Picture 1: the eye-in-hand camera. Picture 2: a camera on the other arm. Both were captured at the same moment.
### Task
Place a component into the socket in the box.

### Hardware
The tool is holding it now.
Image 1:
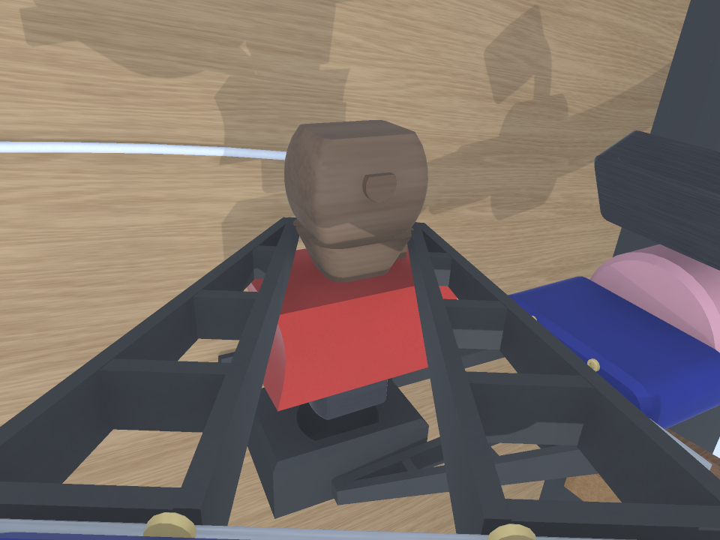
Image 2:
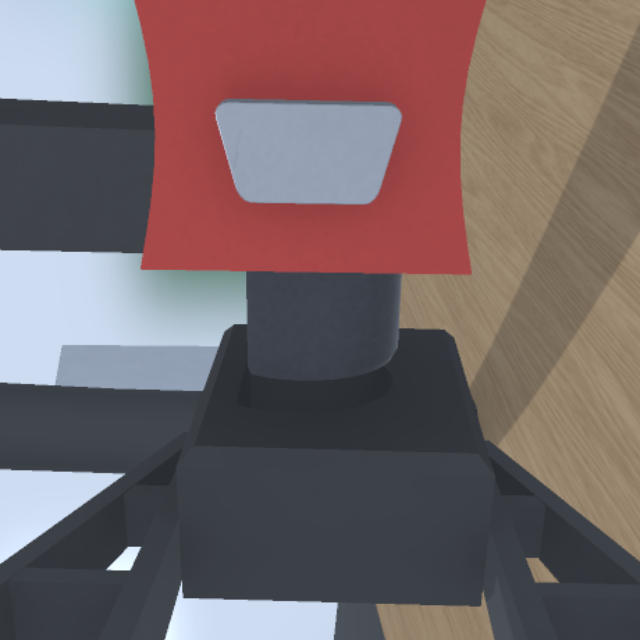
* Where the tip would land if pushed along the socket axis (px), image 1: (346,411)
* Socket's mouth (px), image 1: (337,415)
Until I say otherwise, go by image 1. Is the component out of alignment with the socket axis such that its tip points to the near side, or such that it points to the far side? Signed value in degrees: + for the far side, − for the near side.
0.0
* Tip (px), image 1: (346,398)
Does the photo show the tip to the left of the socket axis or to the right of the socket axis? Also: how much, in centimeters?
Right, 0.3 cm
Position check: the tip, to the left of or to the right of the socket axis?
Right
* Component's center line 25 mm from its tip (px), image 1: (349,332)
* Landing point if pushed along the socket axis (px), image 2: (304,385)
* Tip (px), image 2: (304,349)
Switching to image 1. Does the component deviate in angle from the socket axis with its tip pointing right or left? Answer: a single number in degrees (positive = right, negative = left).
0.0
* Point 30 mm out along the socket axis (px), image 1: (340,337)
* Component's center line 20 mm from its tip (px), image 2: (306,199)
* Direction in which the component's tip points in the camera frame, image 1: [-0.04, 0.90, 0.44]
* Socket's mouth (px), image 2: (298,377)
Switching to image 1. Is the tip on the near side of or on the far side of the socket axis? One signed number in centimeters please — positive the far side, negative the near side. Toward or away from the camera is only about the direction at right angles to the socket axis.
0.2
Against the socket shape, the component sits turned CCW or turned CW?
CCW
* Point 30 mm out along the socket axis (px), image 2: (300,156)
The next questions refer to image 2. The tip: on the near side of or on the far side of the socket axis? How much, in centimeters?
Near side, 0.3 cm
